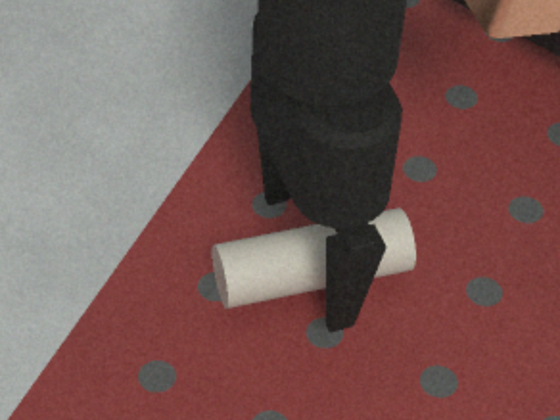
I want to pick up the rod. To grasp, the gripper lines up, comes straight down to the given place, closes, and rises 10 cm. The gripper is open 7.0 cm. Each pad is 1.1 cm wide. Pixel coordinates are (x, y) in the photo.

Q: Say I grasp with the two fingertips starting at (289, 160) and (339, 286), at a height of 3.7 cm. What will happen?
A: The fingers miss it, and close on air.
